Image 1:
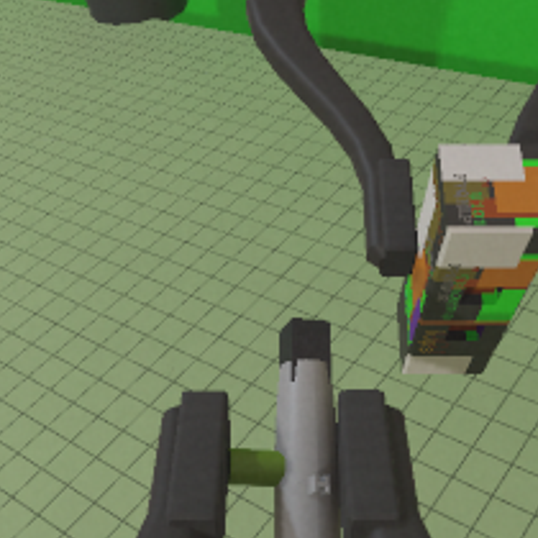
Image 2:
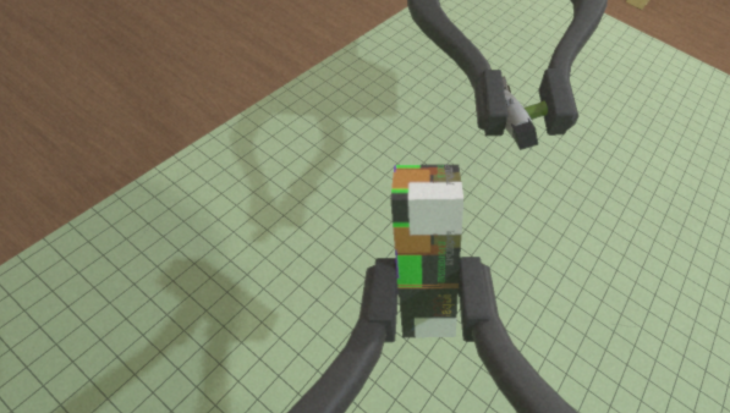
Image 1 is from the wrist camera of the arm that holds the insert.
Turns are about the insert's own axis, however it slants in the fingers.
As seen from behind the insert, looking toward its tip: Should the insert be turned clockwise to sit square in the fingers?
no
